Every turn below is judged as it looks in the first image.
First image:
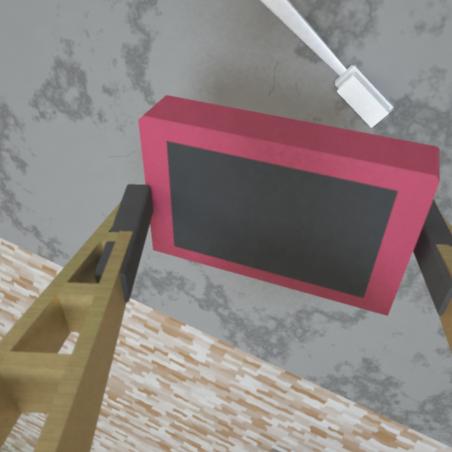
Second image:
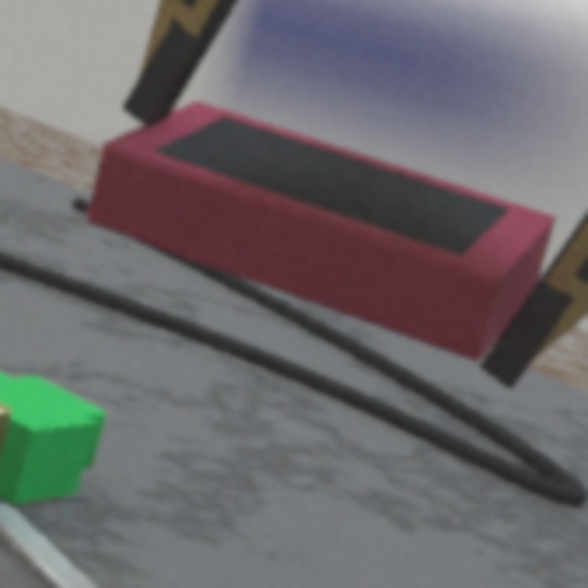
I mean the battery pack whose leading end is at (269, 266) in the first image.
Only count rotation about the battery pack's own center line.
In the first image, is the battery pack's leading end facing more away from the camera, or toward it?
Away
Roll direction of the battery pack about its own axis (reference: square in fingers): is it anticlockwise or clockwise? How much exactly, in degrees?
Clockwise, 18°
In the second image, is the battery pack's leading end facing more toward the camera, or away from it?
Toward
